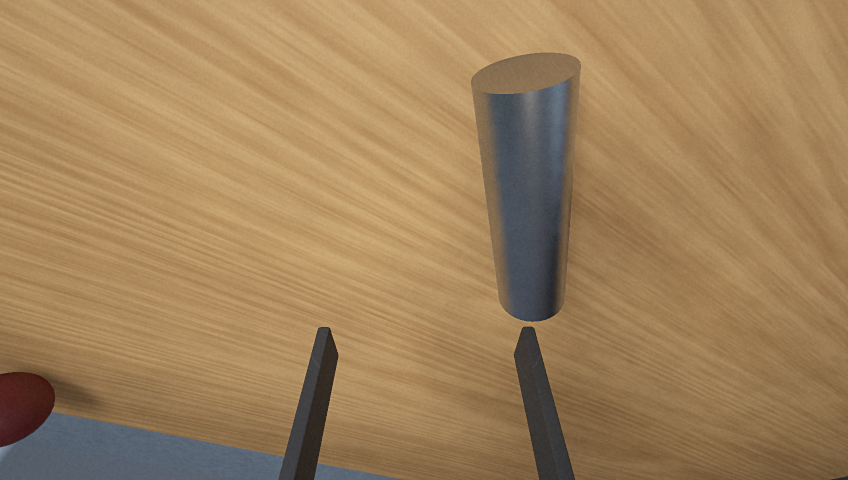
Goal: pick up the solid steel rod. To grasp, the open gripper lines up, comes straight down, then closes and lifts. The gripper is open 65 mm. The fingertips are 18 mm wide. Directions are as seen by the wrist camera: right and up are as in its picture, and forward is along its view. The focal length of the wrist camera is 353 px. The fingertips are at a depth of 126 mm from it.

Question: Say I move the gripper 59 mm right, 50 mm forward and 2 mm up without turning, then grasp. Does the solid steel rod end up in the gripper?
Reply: No.
